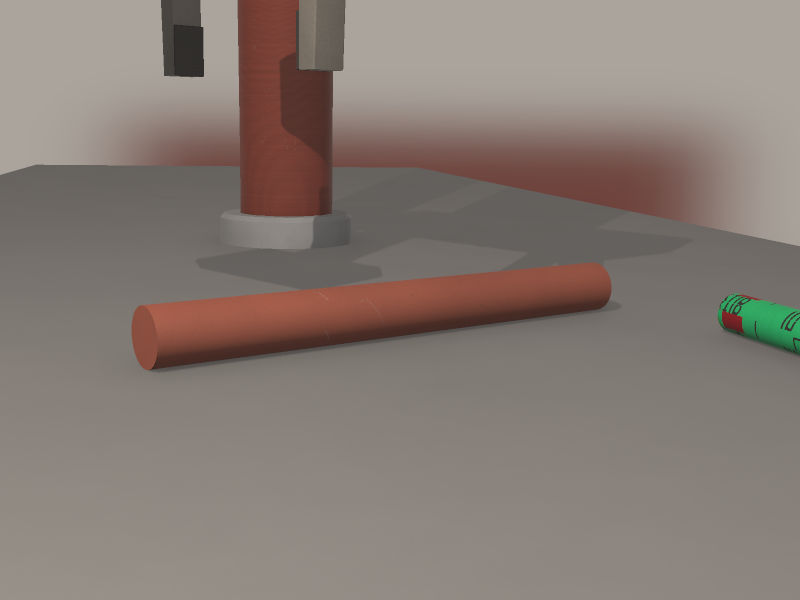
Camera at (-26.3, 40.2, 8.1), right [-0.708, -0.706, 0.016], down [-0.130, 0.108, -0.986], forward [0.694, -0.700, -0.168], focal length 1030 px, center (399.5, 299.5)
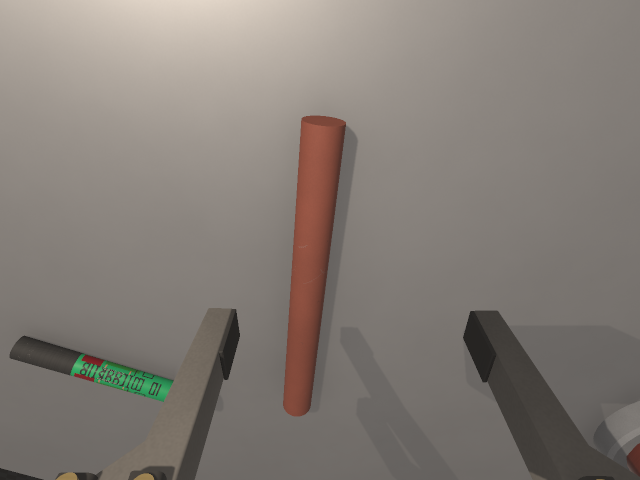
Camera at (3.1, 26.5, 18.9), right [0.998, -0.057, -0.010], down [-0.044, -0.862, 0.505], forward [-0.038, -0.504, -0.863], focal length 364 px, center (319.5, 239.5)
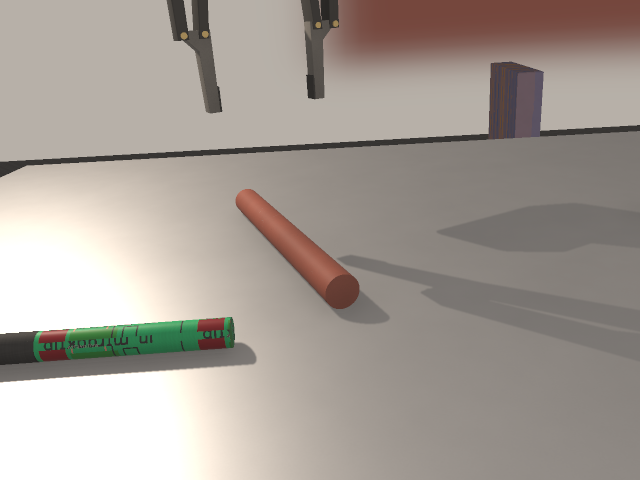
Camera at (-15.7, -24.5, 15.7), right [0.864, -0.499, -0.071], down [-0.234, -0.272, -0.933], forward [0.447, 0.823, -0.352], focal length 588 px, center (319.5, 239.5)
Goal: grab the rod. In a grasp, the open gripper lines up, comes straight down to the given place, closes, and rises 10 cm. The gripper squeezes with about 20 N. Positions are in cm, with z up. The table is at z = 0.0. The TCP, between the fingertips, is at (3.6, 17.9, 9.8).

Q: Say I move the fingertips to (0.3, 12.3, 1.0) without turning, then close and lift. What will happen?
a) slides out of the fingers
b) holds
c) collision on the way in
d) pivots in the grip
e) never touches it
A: b

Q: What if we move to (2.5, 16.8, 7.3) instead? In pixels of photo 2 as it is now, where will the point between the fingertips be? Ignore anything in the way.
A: (322, 302)

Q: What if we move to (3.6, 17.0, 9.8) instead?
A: (352, 342)
